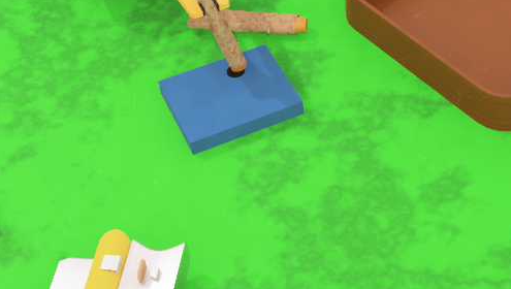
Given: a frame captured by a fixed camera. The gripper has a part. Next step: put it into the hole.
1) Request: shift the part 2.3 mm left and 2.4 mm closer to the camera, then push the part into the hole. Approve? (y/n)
No. Swing the part's top 14° right, pivoting on its tip. Then make that move, and slide it straight in.
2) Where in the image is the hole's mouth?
(235, 71)
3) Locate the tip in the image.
(239, 66)
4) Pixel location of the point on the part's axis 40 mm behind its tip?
(212, 13)
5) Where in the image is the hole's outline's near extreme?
(236, 77)
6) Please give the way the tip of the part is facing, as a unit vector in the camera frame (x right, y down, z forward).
[0.27, 0.66, 0.70]
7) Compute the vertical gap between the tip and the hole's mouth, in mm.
1.2 mm
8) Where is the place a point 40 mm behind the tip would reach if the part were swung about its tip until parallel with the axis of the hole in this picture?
(230, 10)
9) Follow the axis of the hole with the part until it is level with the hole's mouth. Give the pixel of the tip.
(239, 67)
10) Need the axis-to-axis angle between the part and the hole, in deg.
14°
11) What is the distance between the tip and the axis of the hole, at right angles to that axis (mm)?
3.3 mm
